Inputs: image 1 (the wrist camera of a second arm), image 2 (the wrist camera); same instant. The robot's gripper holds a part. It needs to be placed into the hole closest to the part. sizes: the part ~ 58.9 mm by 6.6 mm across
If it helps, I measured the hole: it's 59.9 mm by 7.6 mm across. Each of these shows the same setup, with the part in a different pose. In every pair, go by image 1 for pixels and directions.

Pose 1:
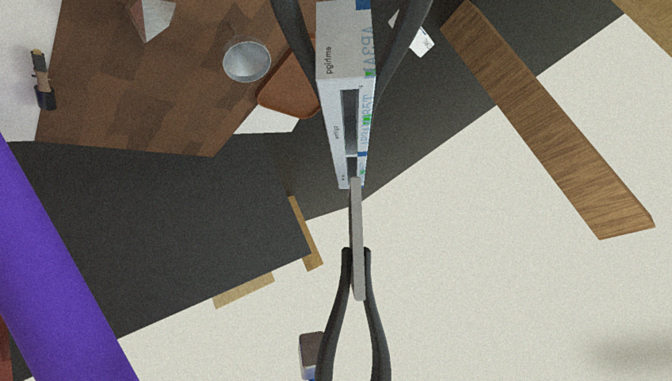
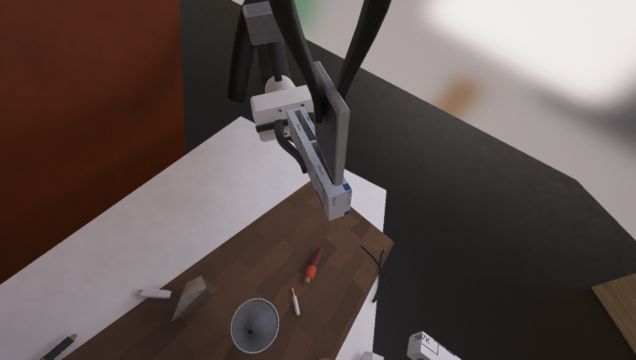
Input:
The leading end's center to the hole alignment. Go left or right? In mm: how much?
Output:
1 mm left
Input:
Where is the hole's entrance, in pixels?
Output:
[352, 173]
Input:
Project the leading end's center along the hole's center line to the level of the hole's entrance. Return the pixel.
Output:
[352, 176]
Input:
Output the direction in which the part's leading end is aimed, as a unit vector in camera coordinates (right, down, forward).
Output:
[-0.02, -0.98, 0.21]

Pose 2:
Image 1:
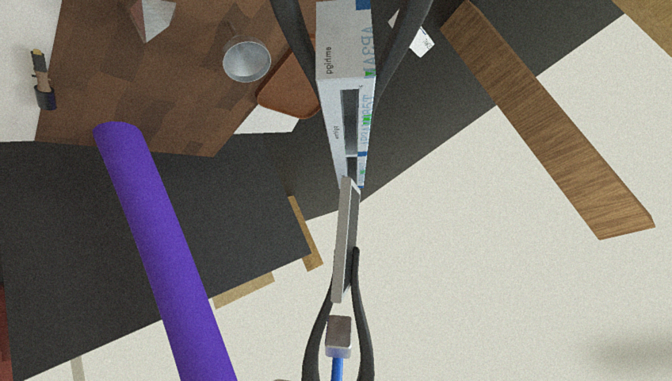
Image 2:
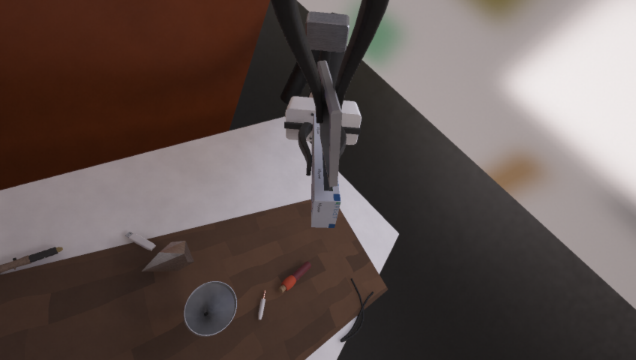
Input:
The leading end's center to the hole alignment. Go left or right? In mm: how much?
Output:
0 mm
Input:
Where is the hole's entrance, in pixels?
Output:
[352, 173]
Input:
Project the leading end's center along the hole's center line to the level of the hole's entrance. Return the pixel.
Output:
[352, 173]
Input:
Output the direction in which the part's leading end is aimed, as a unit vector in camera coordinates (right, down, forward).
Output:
[0.09, -0.99, 0.12]

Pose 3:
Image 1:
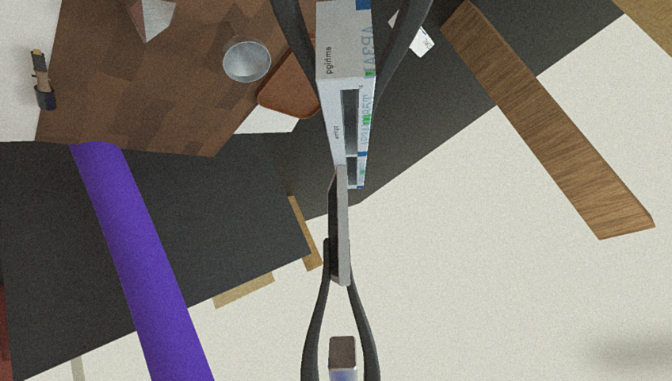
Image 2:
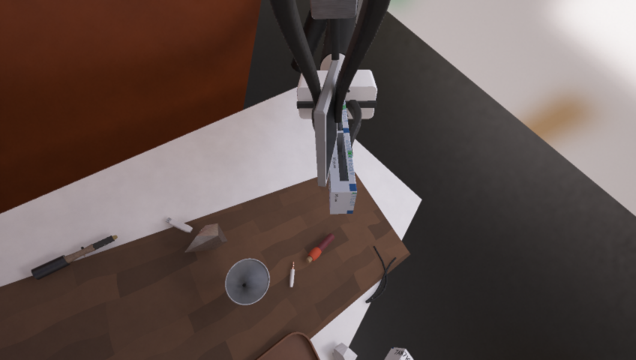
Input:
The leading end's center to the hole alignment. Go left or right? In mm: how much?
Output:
13 mm right
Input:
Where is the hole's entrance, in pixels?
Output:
[352, 173]
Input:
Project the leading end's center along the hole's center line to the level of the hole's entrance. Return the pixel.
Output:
[335, 177]
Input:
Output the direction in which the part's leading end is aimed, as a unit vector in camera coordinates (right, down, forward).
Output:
[-0.02, -0.96, 0.28]

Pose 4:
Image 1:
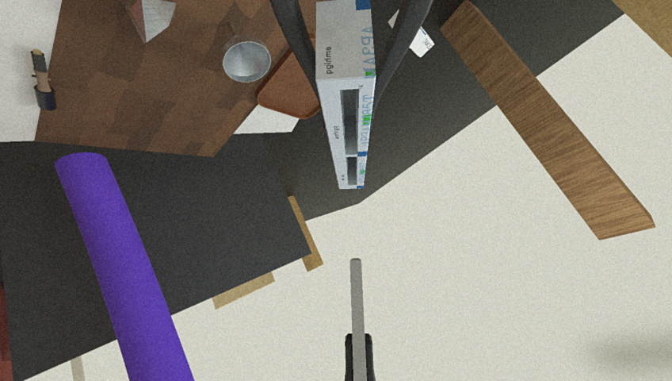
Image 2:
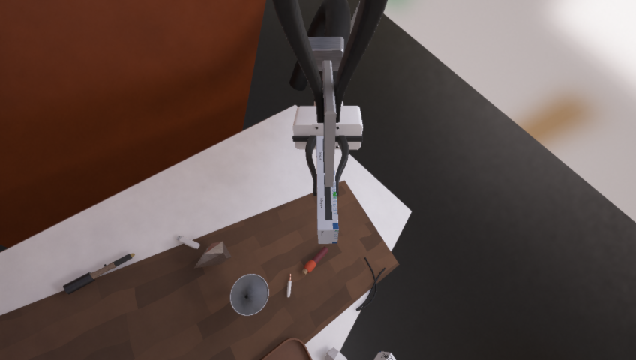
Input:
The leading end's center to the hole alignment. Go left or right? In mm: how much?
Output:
0 mm
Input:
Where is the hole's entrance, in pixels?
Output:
[352, 173]
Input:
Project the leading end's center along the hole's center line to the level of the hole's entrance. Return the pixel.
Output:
[352, 173]
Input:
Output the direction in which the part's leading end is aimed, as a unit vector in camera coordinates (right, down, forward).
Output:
[-0.02, -0.96, 0.28]

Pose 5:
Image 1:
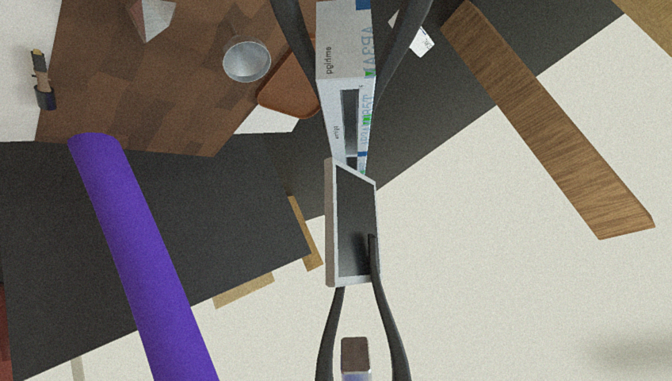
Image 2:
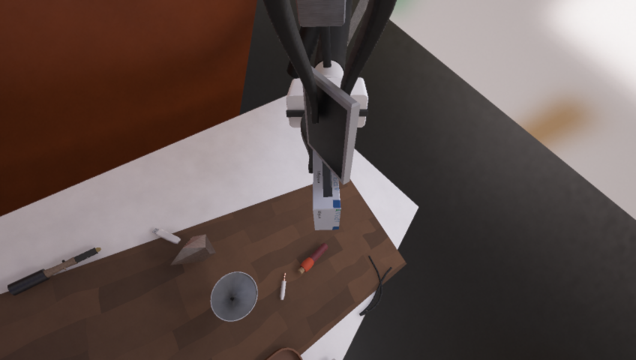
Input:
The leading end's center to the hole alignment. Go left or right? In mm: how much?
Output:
1 mm left
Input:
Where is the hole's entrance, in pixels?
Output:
[352, 173]
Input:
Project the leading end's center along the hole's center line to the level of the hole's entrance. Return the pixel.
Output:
[352, 169]
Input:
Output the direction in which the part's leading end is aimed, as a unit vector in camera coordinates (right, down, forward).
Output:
[-0.02, -0.95, 0.30]

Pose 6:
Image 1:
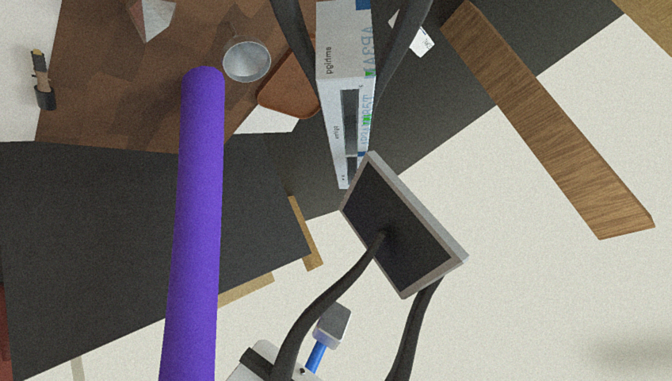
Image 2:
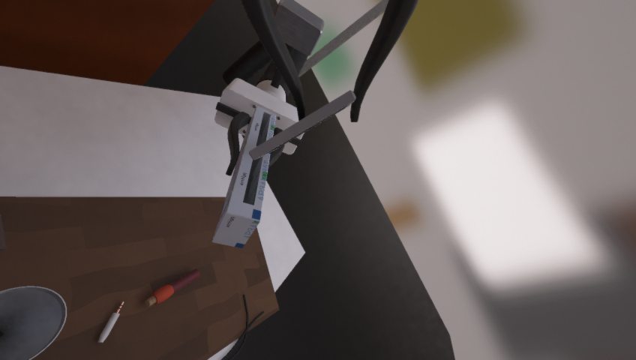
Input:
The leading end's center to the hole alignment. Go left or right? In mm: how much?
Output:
0 mm
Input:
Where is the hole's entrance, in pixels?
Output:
[352, 173]
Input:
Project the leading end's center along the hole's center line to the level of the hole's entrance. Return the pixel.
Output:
[352, 165]
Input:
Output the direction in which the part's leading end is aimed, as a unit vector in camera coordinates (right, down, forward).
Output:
[-0.53, -0.73, 0.43]
